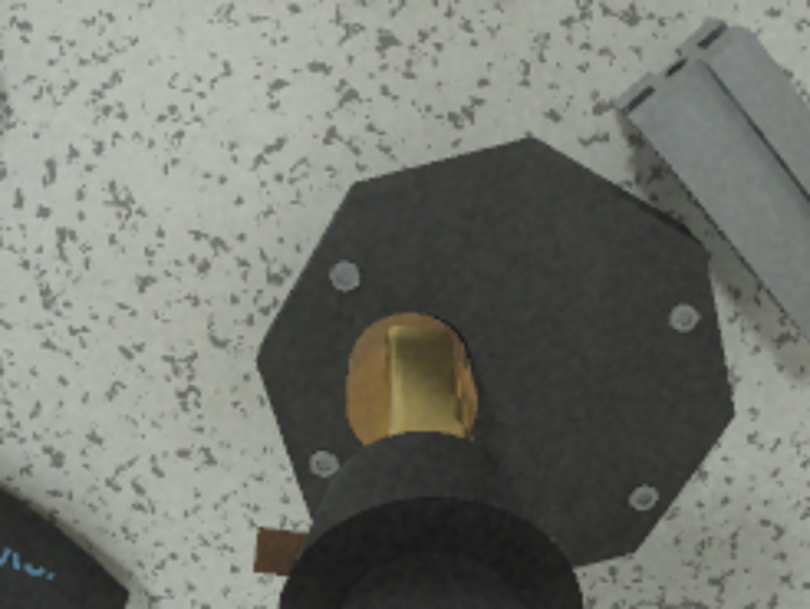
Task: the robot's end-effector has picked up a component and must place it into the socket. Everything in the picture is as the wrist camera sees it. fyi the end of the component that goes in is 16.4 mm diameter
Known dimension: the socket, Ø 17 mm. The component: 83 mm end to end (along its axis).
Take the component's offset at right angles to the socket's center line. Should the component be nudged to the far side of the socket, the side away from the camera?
Yes
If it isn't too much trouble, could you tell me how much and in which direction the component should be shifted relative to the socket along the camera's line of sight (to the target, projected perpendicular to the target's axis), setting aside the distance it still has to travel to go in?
4.2 mm away from the camera
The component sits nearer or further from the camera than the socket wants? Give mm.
Nearer, 4.2 mm.
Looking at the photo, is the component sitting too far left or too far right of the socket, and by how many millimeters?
Too far left, 0.8 mm
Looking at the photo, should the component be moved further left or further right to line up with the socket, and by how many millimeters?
Further right, 0.8 mm
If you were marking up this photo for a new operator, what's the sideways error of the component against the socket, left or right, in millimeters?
Left, 0.8 mm
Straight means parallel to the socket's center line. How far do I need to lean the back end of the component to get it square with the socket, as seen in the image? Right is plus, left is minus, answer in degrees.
-3°
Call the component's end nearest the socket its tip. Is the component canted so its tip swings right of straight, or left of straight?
Left
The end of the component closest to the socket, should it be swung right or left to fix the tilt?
It should be swung right.
